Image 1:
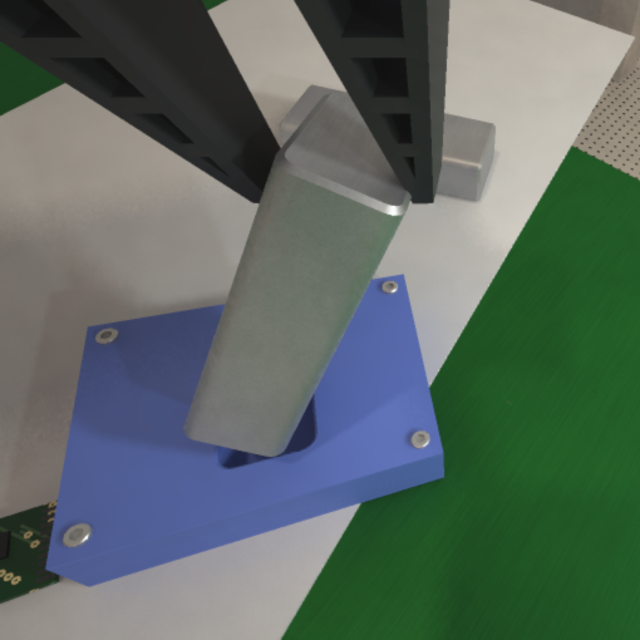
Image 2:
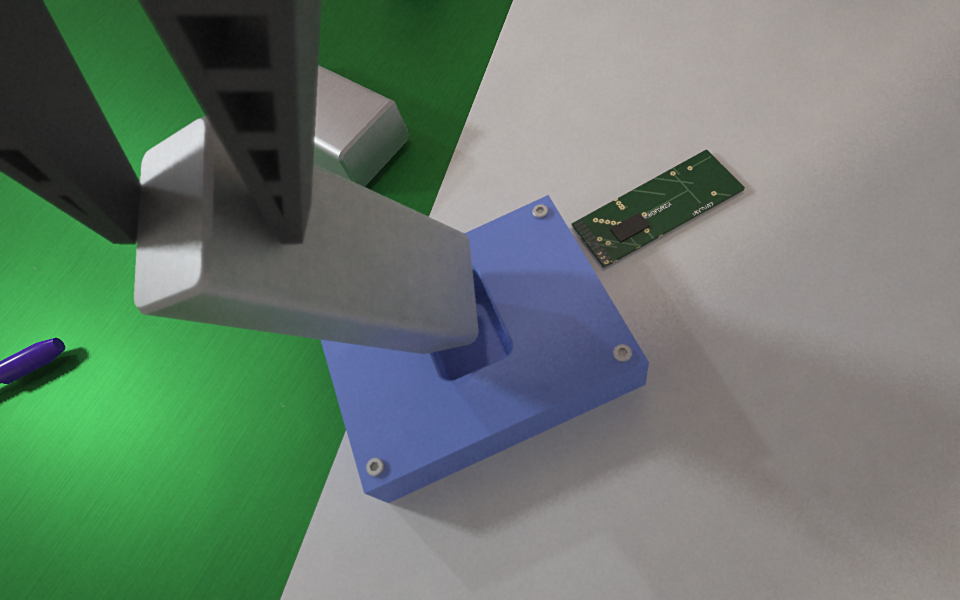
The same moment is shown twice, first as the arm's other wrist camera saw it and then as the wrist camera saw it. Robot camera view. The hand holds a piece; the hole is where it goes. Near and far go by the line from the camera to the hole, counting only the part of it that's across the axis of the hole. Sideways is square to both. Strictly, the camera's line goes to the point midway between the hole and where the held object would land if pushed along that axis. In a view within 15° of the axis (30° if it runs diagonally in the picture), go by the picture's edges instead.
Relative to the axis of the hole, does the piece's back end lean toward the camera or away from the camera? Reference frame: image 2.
toward
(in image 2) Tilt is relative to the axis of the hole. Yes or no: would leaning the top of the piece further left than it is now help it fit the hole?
no
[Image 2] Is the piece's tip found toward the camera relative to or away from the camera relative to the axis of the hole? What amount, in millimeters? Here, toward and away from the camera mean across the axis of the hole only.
4.5 mm away
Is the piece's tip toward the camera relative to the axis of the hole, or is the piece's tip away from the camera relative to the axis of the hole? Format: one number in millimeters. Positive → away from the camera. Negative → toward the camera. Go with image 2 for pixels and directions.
4.5
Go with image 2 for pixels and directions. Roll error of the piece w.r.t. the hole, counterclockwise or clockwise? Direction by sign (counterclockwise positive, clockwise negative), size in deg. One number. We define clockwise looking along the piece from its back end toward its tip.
-21
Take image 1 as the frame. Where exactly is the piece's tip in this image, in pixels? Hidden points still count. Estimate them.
(257, 395)
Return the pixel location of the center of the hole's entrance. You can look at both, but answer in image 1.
(265, 400)
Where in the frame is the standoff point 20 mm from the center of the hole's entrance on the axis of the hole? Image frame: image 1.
(246, 366)
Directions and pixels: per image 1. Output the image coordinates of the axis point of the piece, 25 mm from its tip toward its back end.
(282, 337)
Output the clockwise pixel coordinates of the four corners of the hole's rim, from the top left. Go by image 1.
(218, 358), (306, 341), (315, 444), (216, 470)
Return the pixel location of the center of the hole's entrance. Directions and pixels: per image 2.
(459, 321)
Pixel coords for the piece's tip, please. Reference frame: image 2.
(444, 294)
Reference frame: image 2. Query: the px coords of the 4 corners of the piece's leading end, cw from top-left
(413, 253), (467, 235), (477, 339), (421, 351)
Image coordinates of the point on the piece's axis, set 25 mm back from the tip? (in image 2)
(389, 278)
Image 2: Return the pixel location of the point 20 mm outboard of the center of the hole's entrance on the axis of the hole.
(443, 292)
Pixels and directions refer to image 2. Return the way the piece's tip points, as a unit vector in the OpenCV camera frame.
[0.54, 0.16, 0.83]
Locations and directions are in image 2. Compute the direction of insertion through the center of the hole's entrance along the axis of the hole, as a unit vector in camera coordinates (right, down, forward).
[0.20, 0.44, 0.87]
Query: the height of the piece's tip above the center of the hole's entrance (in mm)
11.7
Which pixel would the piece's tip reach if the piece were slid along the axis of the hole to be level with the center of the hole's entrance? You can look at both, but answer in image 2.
(453, 310)
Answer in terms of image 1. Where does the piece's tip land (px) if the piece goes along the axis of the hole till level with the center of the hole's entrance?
(268, 413)
